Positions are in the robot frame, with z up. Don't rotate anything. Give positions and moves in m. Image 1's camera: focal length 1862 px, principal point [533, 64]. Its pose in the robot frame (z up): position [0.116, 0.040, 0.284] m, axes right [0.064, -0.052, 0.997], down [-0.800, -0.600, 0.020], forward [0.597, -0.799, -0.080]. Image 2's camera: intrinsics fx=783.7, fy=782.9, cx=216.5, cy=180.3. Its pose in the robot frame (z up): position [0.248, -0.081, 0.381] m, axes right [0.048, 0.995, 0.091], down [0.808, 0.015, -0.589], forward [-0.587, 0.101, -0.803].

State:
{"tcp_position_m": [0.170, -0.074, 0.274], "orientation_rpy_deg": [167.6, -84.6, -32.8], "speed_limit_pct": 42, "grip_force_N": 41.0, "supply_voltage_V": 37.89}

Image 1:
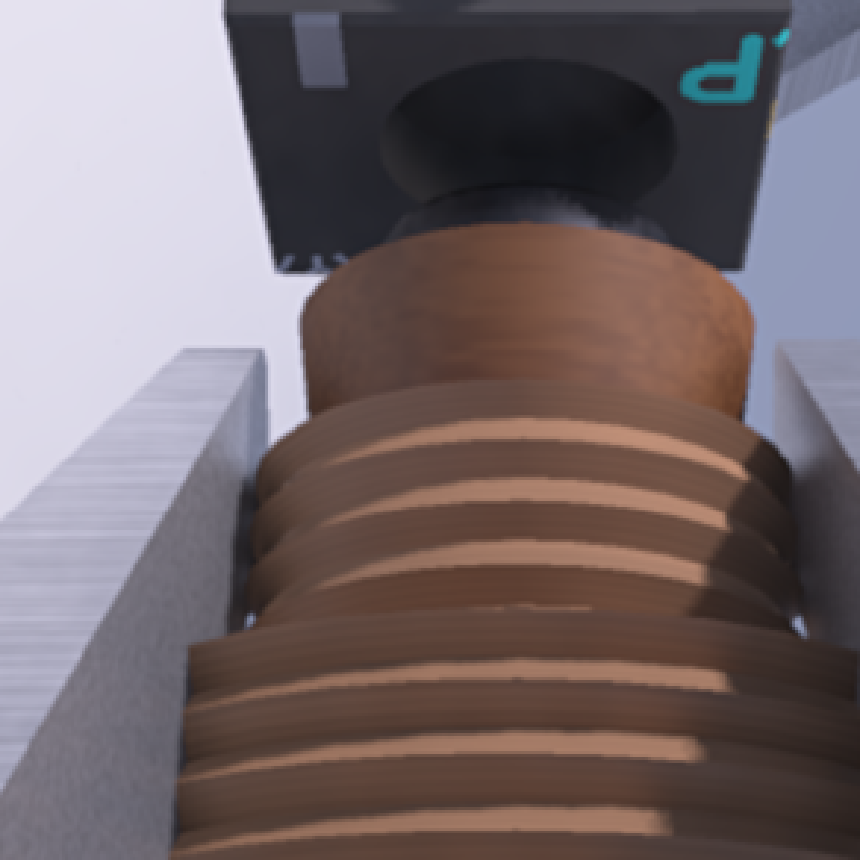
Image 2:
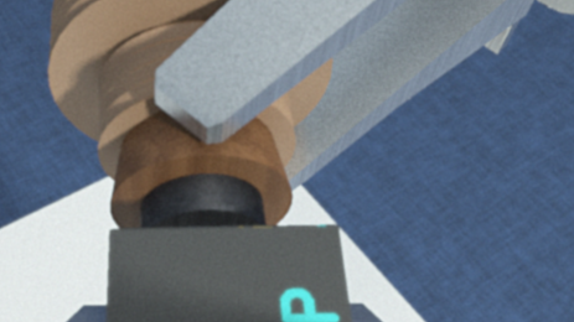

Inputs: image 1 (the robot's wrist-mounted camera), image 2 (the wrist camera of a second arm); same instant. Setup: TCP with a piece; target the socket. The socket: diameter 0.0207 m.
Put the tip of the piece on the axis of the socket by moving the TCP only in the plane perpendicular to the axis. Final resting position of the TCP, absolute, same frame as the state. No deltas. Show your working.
Now at [0.170, -0.074, 0.274]
Move by [0.000, 0.004, 0.000]
x: 0.170 + 0.000 = 0.170
y: -0.074 + 0.004 = -0.070
z: 0.274 + 0.000 = 0.274
Answer: [0.170, -0.070, 0.274]
